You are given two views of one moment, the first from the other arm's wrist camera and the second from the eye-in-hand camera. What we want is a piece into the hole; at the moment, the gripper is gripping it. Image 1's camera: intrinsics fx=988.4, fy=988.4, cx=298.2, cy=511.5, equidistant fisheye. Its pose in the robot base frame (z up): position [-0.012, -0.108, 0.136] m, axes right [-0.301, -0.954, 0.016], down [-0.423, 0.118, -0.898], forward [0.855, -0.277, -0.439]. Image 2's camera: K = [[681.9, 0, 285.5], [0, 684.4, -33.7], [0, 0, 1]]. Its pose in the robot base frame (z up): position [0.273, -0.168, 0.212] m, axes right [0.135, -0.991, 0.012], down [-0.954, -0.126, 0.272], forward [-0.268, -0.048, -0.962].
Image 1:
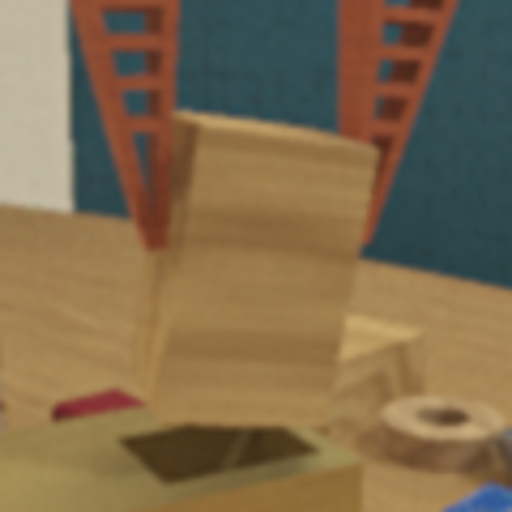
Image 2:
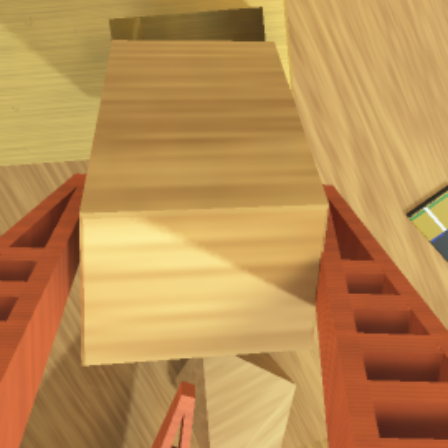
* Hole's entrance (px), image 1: [217, 445]
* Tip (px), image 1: [224, 402]
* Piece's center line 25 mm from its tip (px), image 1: [241, 297]
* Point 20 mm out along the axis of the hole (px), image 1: [215, 363]
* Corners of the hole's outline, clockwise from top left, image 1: [115, 438], [261, 411], [323, 452], [164, 485]
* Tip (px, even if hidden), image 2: [192, 94]
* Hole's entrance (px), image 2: [192, 68]
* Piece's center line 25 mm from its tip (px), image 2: [195, 153]
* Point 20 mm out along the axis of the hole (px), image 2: [182, 104]
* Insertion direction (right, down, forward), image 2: [-0.01, -0.27, 0.96]
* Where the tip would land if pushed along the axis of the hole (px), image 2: [197, 75]
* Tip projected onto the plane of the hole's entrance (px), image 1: [225, 447]

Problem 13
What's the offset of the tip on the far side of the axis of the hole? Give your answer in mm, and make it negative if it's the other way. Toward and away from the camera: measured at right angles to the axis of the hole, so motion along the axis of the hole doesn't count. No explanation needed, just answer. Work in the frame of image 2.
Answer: 2

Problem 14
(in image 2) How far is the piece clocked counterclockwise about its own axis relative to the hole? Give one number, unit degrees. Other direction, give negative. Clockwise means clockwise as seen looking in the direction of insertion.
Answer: -9

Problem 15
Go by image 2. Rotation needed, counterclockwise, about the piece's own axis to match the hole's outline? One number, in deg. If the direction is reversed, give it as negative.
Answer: 9

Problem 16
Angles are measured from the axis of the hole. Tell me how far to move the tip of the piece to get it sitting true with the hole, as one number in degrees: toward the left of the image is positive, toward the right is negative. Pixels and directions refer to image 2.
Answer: -9°

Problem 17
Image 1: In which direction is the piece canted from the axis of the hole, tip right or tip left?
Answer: Left

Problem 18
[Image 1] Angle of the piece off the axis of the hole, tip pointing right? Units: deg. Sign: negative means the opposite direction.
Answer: -9
